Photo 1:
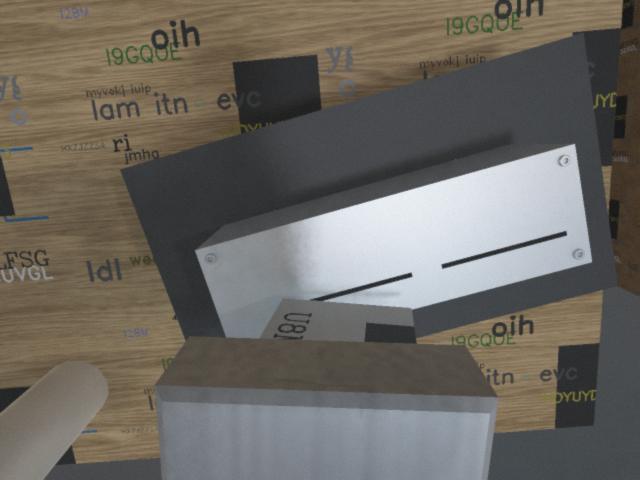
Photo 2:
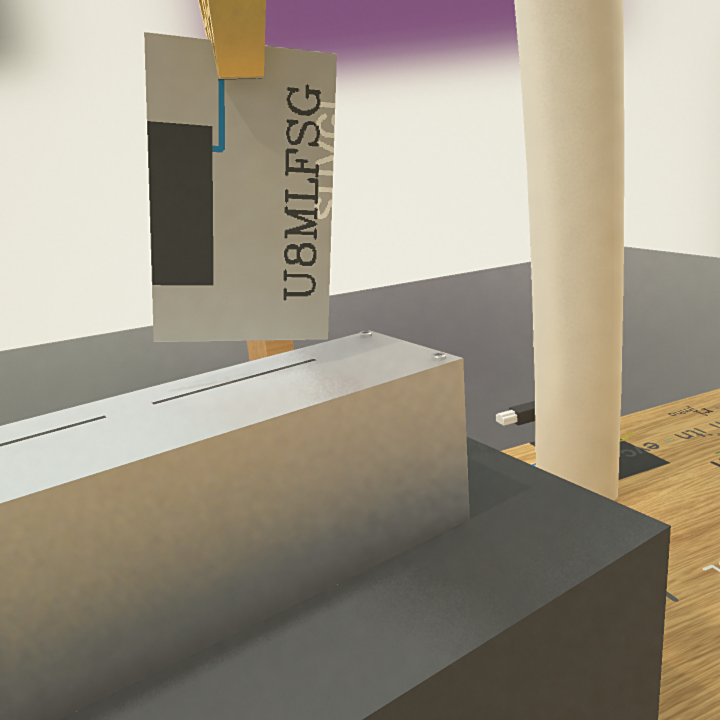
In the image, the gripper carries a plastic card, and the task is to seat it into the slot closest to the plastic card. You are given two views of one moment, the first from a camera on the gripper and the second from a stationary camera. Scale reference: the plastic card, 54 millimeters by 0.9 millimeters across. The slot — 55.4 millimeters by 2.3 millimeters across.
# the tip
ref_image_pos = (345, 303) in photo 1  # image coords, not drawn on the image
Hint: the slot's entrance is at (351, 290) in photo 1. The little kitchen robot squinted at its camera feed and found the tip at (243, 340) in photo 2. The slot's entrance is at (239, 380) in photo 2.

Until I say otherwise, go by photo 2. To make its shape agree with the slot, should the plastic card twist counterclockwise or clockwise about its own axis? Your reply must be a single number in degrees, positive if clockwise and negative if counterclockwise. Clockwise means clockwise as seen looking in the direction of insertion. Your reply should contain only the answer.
-17
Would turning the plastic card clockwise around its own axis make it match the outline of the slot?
No
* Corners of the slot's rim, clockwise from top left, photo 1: (291, 304), (411, 272), (412, 277), (293, 309)
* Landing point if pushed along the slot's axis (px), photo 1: (344, 293)
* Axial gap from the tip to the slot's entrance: 12.1 mm
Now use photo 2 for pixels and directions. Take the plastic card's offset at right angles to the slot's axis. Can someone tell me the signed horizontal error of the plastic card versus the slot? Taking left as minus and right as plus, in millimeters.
+3.2 mm
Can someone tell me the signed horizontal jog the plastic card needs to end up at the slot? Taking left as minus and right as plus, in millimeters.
-3.2 mm
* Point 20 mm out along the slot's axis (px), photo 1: (355, 307)
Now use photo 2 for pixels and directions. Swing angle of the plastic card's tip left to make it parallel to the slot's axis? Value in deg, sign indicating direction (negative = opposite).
-8
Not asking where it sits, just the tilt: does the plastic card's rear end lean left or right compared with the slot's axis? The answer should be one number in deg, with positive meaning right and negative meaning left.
8
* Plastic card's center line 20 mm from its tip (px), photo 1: (341, 324)
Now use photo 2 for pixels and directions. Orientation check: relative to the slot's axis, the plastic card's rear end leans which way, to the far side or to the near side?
Far side
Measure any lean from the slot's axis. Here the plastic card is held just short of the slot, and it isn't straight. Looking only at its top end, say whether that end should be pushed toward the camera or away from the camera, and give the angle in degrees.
Toward the camera, 3°
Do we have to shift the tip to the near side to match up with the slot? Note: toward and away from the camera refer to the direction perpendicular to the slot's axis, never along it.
Yes
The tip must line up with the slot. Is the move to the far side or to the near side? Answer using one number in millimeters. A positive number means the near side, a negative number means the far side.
1.7
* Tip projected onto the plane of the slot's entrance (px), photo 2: (249, 376)
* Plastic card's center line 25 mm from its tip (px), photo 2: (244, 260)
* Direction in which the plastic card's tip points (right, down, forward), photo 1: [0.14, -0.25, 0.96]
